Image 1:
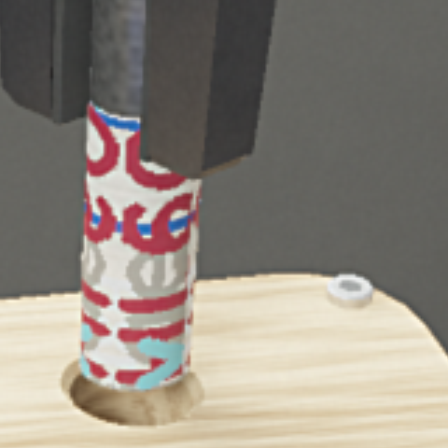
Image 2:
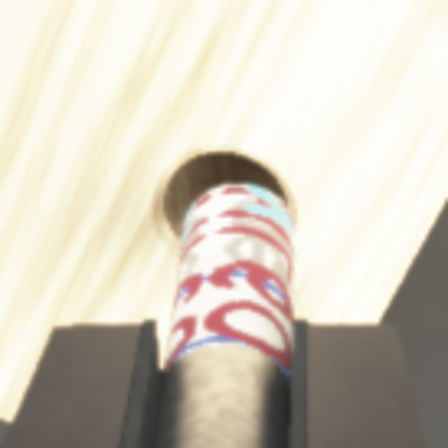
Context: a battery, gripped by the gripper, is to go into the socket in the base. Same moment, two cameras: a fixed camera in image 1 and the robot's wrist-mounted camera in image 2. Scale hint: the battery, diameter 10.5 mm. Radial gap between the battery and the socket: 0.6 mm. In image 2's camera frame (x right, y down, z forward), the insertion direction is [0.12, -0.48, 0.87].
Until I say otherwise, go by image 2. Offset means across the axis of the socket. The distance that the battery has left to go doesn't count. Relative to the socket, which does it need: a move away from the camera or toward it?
toward

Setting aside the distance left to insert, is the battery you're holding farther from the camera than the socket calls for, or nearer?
Farther

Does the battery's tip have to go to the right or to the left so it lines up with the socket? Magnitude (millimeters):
Left, 2 mm

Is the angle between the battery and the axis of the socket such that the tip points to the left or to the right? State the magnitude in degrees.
Left, 7°
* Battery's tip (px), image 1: (134, 368)
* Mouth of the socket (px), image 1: (132, 387)
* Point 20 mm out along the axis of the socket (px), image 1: (159, 201)
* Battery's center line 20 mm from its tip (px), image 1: (143, 173)
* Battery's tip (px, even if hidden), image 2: (240, 233)
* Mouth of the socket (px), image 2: (224, 213)
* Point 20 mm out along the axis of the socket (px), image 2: (183, 325)
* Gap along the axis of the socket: 1 mm
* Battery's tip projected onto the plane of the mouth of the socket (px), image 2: (241, 229)
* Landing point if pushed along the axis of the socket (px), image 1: (133, 375)

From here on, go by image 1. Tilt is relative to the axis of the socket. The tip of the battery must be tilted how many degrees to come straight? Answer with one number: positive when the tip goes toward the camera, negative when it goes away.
-5°

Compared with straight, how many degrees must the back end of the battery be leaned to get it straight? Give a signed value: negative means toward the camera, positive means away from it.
-5°
